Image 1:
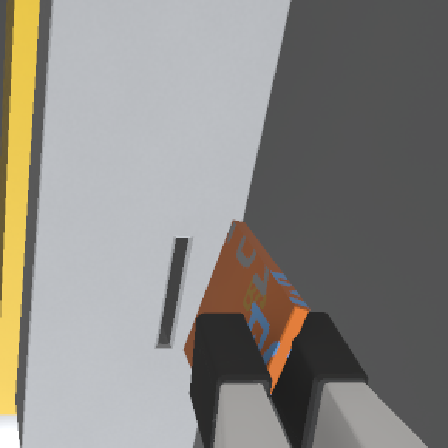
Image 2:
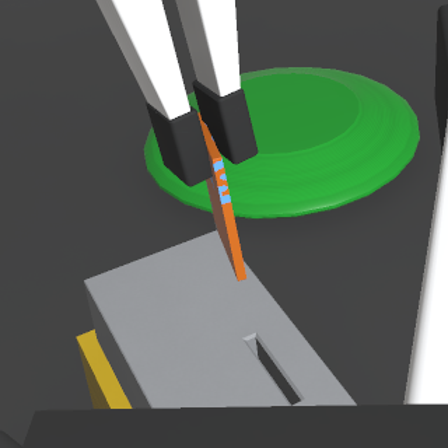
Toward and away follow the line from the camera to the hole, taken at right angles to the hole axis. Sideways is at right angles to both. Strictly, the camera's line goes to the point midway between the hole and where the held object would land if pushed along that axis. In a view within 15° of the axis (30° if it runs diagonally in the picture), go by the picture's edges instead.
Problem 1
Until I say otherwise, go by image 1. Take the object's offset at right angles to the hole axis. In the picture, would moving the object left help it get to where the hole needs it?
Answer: Yes

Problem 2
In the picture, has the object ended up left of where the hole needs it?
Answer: No

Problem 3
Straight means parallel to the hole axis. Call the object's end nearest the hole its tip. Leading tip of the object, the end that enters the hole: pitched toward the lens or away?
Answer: Away

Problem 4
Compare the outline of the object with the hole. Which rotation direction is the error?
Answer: Clockwise

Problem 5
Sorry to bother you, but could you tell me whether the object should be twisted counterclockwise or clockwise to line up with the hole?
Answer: Counterclockwise

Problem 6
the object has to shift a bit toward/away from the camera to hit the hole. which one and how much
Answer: away, 14 mm

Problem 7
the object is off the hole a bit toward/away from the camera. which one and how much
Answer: toward, 14 mm

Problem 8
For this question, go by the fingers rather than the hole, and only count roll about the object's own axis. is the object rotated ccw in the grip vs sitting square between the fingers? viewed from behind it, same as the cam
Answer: no
